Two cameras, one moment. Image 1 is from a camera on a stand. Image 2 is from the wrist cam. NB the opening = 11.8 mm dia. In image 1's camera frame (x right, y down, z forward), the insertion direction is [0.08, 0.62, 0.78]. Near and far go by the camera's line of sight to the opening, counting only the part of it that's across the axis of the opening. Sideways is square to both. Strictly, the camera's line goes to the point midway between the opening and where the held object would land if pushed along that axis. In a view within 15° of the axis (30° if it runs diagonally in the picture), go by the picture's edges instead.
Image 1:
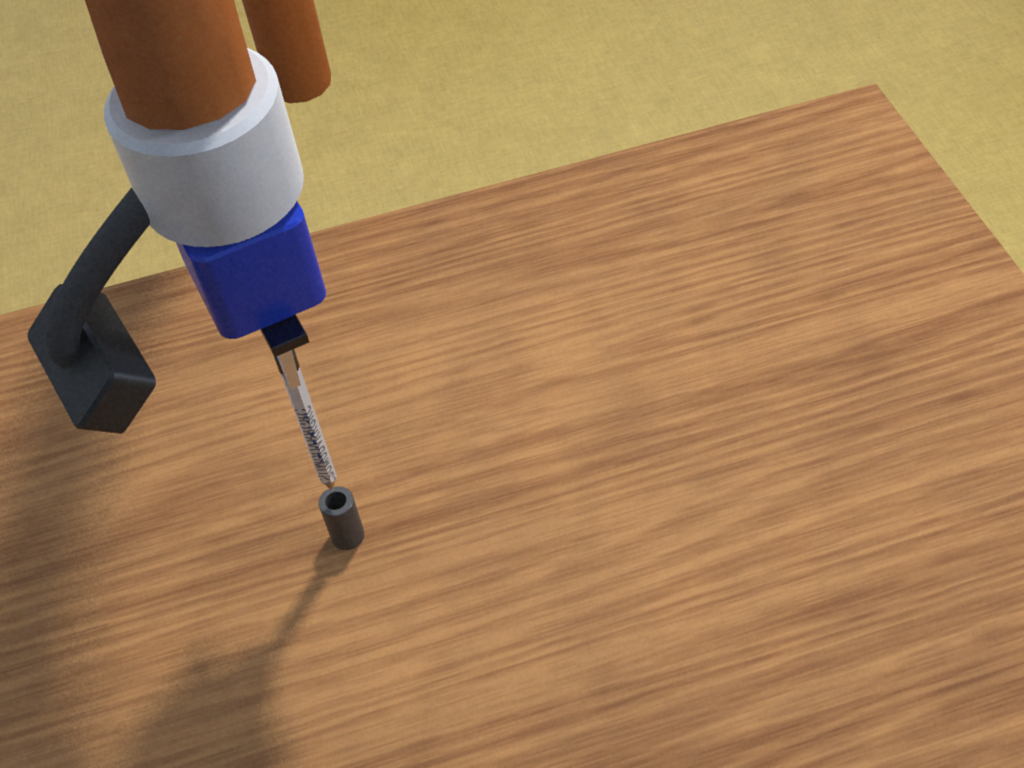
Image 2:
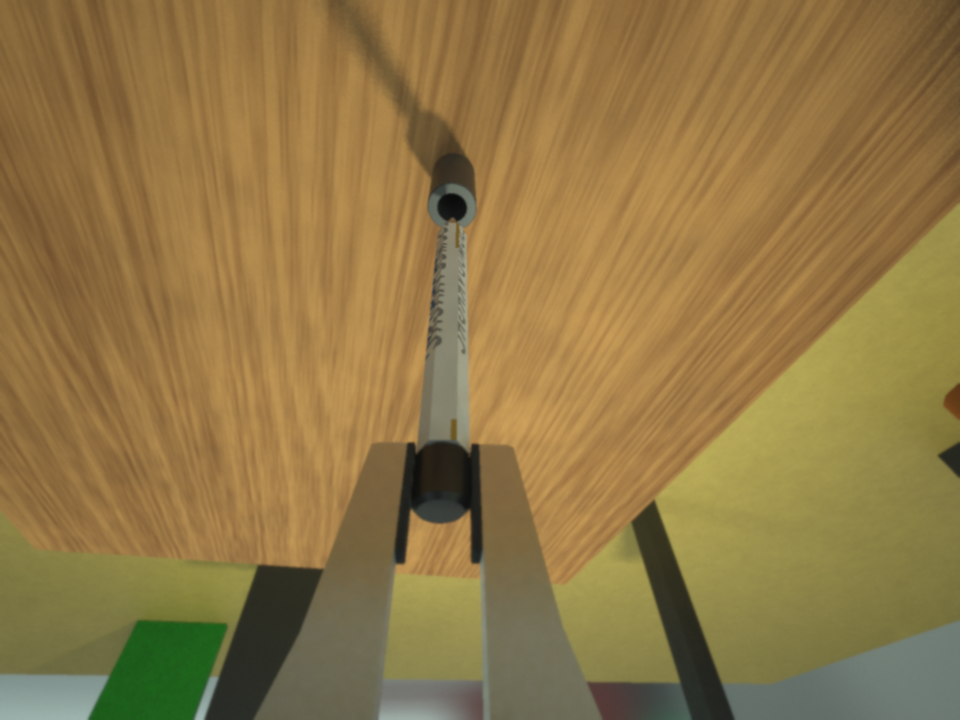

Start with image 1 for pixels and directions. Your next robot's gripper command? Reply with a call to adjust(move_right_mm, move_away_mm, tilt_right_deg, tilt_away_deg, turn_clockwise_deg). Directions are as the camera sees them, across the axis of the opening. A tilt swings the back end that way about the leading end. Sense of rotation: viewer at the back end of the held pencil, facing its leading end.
adjust(-0.1, -0.4, 0, 0, 0)
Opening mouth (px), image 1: [335, 500]
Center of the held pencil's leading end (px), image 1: [332, 490]
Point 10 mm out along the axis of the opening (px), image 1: [332, 490]
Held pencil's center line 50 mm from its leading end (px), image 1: [313, 435]
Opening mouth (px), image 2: [452, 208]
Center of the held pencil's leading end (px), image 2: [452, 219]
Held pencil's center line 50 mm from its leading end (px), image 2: [449, 294]
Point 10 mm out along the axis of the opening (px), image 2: [451, 219]
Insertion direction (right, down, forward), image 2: [-0.04, -0.66, 0.75]
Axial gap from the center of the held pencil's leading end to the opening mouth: 9.8 mm
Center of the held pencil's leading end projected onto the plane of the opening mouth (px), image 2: [453, 208]
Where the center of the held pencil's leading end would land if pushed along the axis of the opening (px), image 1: [335, 500]
